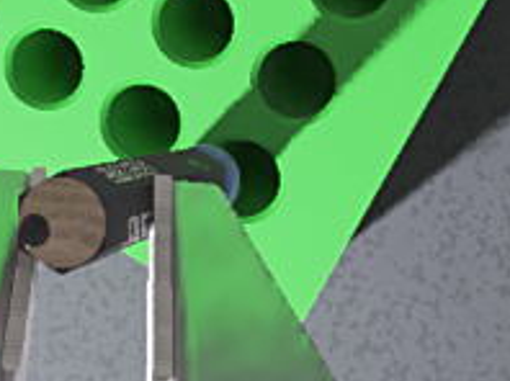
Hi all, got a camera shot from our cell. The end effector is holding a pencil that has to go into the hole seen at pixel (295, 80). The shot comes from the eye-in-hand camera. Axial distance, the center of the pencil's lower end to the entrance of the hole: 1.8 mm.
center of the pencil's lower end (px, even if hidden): (206, 179)
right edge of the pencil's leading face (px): (234, 180)
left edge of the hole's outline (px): (256, 79)
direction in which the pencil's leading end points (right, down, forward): [0.22, 0.05, 0.97]
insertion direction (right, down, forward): [0.23, -0.07, 0.97]
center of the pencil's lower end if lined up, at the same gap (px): (294, 81)
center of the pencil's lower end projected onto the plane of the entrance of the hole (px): (208, 177)

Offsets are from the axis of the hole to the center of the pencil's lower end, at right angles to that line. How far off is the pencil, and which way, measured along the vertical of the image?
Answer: 15.5 mm toward the bottom

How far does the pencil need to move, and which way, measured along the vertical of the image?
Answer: 15.5 mm toward the top

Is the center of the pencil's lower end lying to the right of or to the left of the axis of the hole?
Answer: left

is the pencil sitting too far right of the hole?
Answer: no

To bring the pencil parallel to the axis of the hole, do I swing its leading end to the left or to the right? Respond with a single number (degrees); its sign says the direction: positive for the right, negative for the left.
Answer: 1

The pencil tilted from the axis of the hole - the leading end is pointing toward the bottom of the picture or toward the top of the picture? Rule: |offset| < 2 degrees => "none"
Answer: down

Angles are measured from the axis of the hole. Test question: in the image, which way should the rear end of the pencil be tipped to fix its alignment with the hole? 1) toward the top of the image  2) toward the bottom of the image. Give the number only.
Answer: 2
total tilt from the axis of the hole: 7 degrees
